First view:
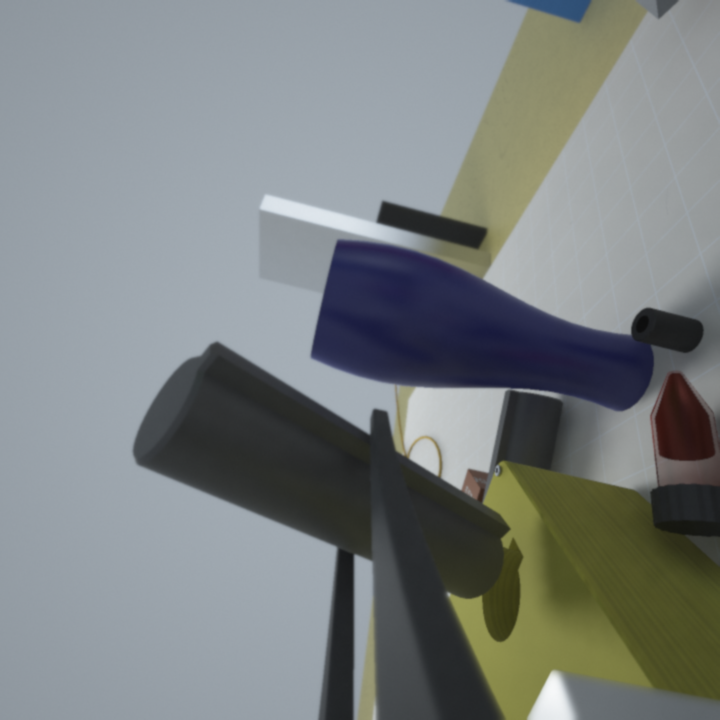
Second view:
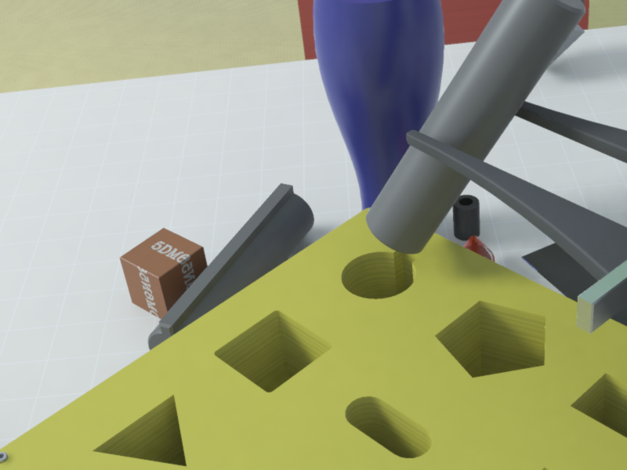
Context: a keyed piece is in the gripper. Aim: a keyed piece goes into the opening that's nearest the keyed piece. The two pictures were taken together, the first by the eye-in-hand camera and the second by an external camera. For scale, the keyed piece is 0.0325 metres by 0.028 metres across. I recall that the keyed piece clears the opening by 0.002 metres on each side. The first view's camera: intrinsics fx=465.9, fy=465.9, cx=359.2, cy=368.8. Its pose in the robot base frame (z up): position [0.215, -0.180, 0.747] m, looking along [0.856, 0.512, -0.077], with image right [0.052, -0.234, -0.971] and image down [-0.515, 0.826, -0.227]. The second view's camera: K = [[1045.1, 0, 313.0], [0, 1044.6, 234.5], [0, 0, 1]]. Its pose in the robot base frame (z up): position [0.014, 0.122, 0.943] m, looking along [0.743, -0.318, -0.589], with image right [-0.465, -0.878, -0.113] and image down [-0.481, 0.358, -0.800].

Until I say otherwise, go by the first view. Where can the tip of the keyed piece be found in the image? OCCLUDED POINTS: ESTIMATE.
(470, 557)

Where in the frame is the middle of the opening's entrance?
(499, 592)

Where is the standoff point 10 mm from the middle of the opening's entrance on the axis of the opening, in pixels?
(473, 587)

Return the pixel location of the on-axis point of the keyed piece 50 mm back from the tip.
(375, 510)

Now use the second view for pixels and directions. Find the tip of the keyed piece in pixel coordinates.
(393, 233)

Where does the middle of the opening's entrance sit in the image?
(378, 274)

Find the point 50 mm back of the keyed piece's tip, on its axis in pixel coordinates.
(455, 140)

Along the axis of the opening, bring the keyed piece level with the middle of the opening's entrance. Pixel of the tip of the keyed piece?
(395, 260)

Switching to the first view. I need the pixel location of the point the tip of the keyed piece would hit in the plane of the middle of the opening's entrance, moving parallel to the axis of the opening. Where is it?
(509, 565)

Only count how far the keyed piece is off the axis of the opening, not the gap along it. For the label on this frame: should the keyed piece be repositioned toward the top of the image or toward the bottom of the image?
Bottom

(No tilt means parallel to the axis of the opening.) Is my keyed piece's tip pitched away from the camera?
Yes.

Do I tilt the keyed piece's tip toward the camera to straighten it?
Yes.

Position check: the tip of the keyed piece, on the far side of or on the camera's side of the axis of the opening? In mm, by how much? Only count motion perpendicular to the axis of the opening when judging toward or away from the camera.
Camera's side, 6.3 mm

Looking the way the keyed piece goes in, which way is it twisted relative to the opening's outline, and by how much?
Clockwise, 3°
